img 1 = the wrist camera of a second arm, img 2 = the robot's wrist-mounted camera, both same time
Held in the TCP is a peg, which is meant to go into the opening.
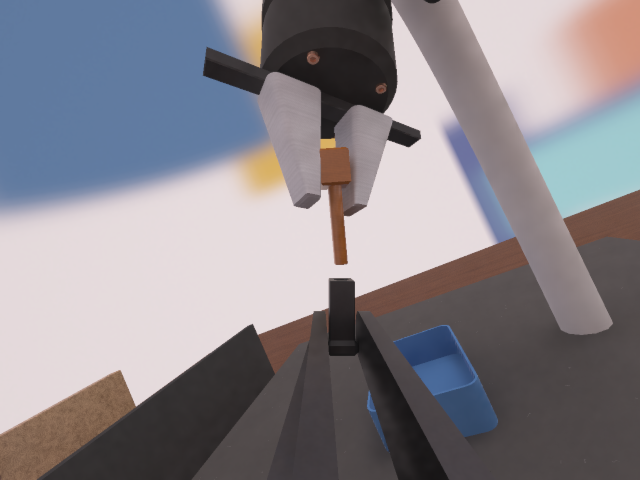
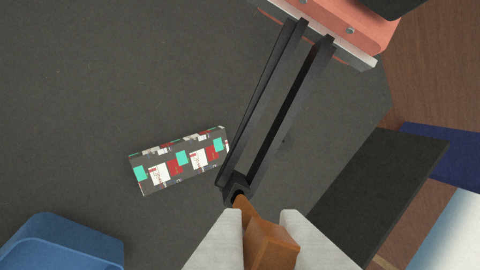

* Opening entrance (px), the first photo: (340,279)
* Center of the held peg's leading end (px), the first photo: (341,264)
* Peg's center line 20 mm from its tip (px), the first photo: (337,217)
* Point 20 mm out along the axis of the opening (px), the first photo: (340,233)
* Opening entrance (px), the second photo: (237,197)
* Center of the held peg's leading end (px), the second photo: (239,202)
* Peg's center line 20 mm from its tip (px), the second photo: (249,219)
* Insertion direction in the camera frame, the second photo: [-0.11, -0.07, 0.99]
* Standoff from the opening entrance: 0.0066 m
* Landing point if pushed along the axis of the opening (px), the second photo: (237,197)
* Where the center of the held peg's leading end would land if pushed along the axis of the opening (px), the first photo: (341,279)
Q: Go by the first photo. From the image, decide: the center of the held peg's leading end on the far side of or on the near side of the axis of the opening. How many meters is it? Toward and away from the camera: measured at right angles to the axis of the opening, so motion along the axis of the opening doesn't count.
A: 0.0000 m
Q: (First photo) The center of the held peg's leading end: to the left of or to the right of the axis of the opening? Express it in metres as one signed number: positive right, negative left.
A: 0.0001
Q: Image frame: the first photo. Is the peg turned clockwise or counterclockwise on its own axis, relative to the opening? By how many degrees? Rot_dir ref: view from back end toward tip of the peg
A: Counterclockwise, 4°
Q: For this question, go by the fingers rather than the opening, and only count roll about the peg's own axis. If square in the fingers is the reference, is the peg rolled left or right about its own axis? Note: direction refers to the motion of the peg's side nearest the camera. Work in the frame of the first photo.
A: Left
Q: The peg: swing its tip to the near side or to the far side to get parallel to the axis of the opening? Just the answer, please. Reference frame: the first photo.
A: Near side
